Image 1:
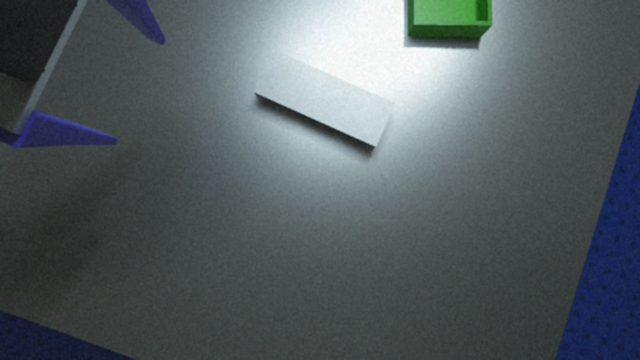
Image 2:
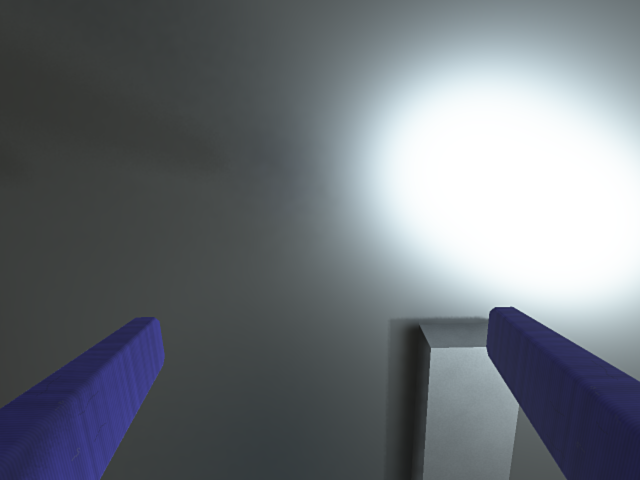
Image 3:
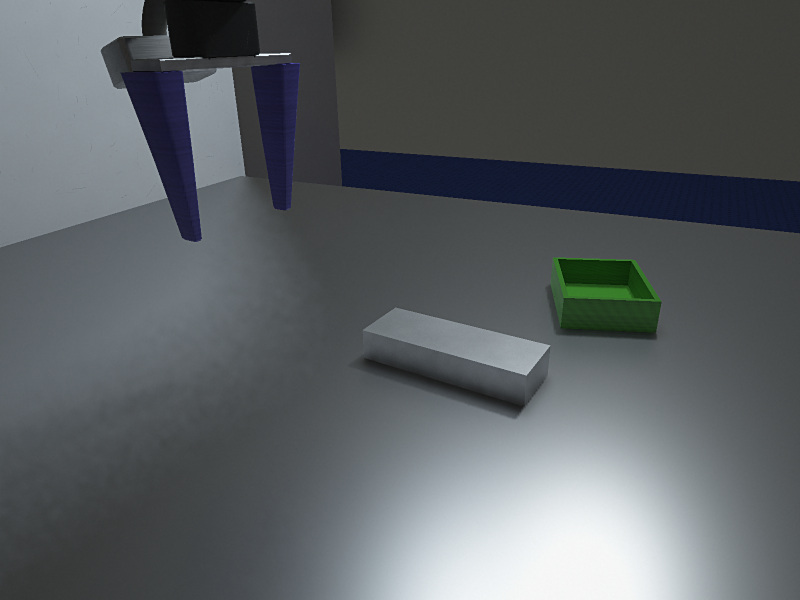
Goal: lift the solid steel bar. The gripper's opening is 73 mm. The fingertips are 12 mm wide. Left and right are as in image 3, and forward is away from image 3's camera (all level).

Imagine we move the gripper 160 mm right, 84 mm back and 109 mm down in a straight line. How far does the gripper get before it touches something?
About 163 mm
